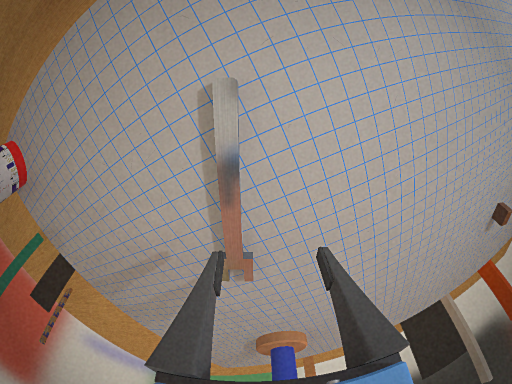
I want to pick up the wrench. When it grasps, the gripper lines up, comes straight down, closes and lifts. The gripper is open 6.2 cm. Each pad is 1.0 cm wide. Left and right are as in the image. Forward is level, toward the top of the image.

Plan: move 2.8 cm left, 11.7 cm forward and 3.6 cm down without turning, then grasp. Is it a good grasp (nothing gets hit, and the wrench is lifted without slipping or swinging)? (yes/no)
no

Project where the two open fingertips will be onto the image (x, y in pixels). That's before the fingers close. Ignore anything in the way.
[175, 65] and [276, 58]

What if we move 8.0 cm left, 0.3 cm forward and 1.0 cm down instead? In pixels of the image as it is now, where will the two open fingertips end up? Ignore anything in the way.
[125, 236] and [198, 240]

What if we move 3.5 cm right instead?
[276, 255] and [361, 247]

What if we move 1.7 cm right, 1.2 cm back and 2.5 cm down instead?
[249, 243] and [325, 239]
